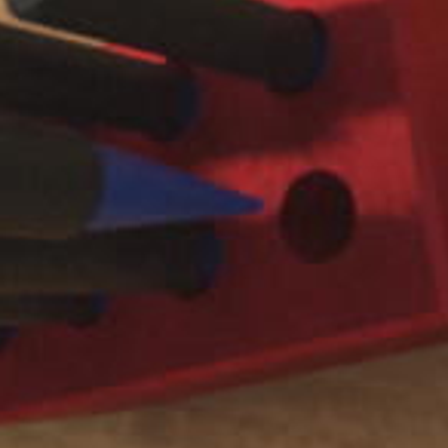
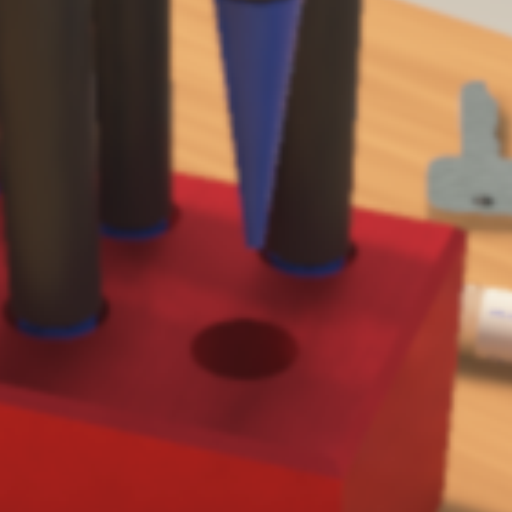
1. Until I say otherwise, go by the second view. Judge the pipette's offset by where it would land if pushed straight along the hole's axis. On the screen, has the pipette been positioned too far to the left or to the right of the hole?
It has been positioned too far to the right.
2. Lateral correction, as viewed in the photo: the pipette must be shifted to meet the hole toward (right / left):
Left
